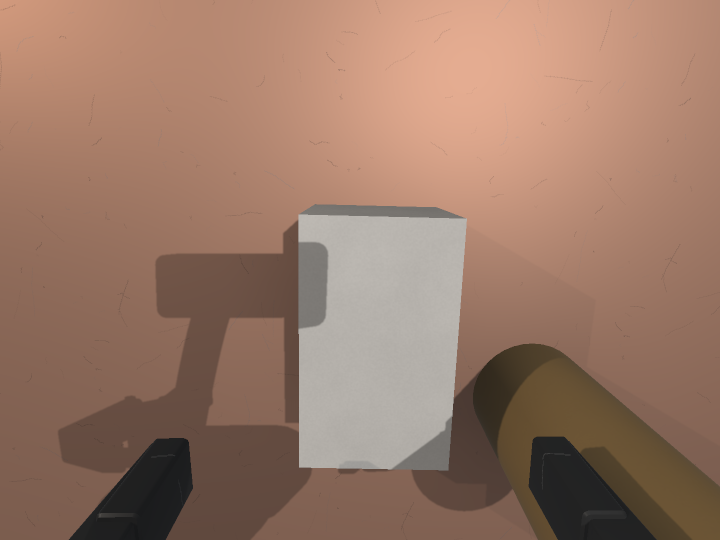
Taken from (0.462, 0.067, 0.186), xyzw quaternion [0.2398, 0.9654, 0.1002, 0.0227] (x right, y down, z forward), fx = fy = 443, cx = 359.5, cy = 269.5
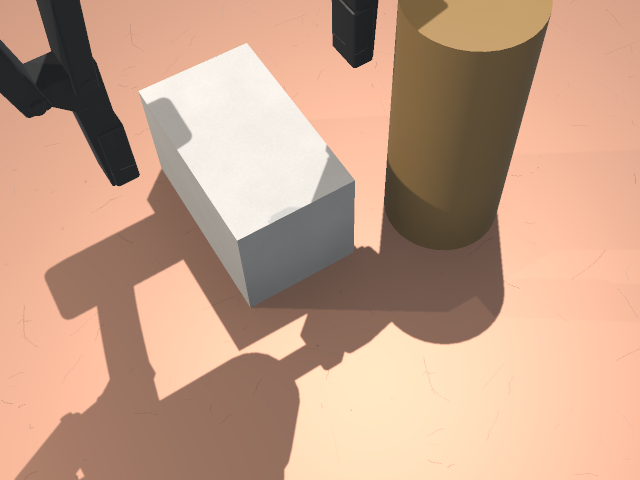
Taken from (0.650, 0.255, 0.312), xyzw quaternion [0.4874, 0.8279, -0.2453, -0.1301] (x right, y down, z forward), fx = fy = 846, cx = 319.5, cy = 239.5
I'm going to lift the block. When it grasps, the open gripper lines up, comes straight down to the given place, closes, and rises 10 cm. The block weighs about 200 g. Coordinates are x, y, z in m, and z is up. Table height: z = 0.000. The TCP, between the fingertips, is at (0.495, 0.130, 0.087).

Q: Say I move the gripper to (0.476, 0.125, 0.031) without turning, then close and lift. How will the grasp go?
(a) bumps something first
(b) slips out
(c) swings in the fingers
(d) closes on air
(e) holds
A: e

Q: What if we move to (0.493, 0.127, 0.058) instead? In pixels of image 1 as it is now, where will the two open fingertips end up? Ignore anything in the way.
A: (223, 396) and (494, 395)

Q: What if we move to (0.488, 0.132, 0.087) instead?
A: (219, 458) and (558, 457)
